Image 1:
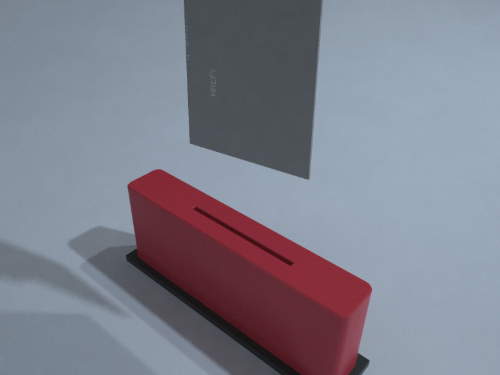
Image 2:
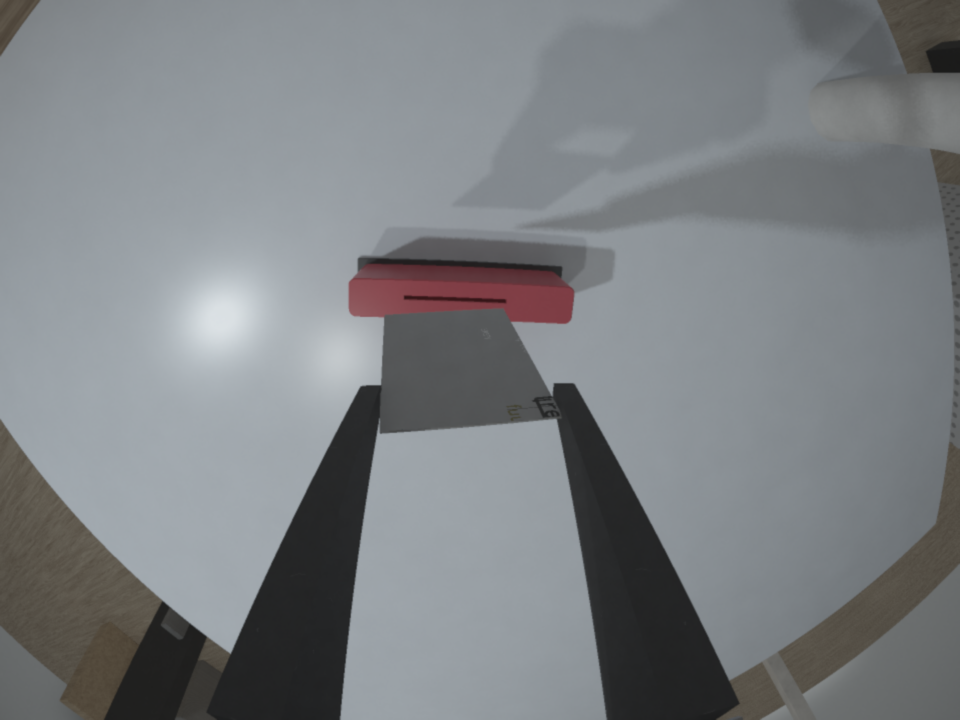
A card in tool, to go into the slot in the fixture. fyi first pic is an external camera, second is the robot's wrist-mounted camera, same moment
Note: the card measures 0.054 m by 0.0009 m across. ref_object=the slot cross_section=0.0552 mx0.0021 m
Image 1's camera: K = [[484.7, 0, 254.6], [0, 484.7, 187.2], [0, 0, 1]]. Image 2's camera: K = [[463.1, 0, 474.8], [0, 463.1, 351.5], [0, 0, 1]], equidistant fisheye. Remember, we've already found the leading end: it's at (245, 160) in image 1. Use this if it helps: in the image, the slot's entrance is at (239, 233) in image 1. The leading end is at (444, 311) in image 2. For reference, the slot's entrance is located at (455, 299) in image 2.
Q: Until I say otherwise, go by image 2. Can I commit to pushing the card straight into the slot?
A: Not yet. Tilt the card's tail end 6 degrees left and 7 degrees toward the top of the picture, pivoting on its leading end. Roll it 3 degrees clockwise, as seen from its tail end. Move the card 6 mm right and 4 mm toward the bottom of the picture. Then slide it straight in.
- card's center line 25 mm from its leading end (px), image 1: (245, 92)
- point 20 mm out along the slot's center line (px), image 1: (239, 194)
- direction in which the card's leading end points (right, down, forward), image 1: [-0.02, 0.90, 0.43]
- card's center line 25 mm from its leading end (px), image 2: (450, 335)
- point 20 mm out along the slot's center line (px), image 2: (456, 308)
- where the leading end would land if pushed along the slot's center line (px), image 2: (444, 291)
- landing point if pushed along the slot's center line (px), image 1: (243, 244)
